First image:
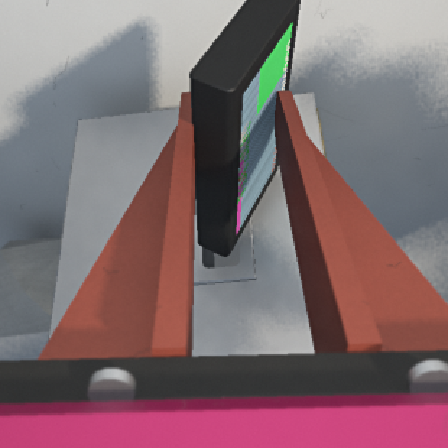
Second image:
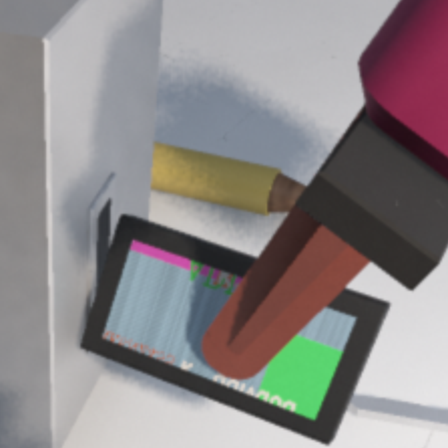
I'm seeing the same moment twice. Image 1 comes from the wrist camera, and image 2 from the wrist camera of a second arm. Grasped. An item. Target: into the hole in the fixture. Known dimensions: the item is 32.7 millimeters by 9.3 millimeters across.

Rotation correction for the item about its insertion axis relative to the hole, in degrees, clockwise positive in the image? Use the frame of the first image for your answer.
-30
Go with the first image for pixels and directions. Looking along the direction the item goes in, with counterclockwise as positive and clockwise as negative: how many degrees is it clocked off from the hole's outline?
-30°
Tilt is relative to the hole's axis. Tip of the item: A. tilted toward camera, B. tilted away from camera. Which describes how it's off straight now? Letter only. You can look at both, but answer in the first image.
A
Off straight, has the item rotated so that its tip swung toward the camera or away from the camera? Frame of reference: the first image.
Toward the camera
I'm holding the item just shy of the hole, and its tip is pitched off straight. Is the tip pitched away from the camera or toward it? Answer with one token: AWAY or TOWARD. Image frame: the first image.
TOWARD
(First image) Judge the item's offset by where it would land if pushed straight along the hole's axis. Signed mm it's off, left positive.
-5.9 mm
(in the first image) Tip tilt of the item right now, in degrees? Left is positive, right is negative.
+9°
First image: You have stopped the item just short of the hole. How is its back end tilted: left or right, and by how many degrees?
Right, 9°
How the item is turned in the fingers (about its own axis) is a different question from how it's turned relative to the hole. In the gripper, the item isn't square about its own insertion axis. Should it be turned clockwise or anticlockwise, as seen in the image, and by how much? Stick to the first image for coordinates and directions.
anticlockwise, 29°
